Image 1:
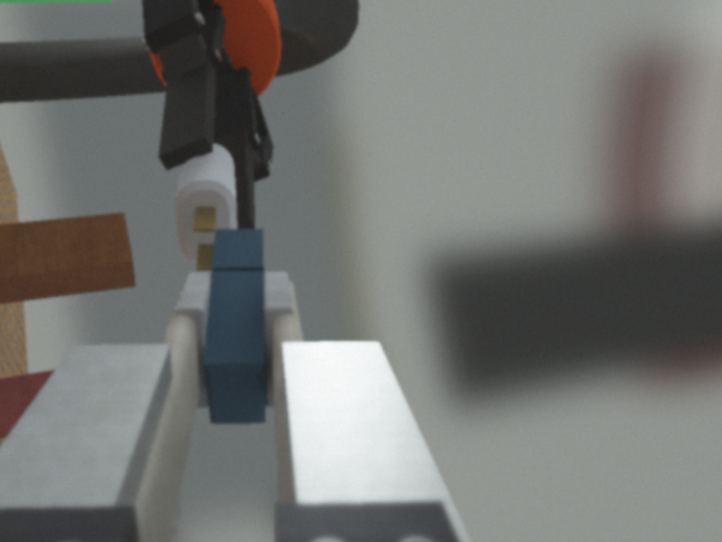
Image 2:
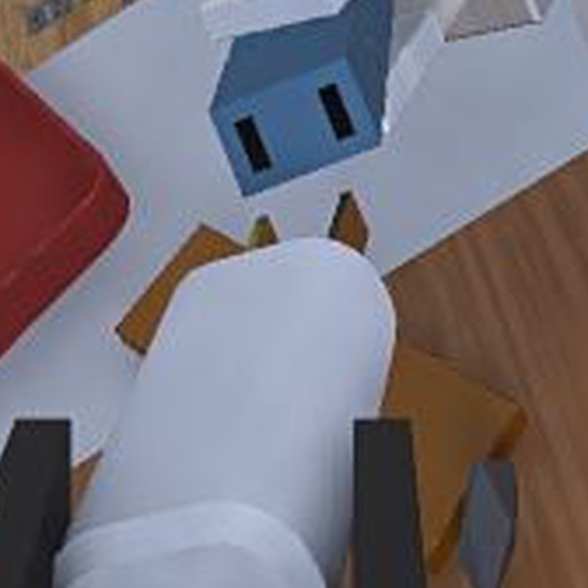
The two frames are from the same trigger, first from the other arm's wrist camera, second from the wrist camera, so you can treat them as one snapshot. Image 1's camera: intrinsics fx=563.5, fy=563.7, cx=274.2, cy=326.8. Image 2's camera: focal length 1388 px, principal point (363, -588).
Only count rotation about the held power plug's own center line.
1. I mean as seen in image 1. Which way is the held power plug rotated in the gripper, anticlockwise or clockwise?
Clockwise
